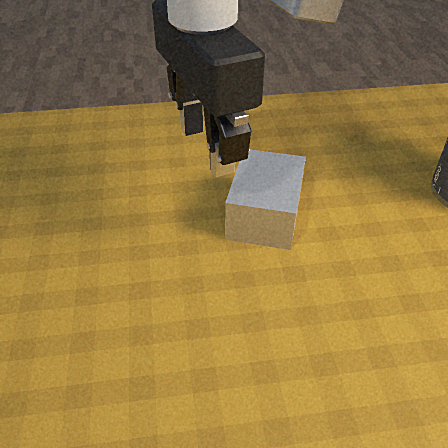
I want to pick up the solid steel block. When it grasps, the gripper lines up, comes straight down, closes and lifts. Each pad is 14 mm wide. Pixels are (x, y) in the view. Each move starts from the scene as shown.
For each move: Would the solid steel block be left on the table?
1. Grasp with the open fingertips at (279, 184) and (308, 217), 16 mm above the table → Yes.
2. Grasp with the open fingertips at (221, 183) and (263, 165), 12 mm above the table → Yes.
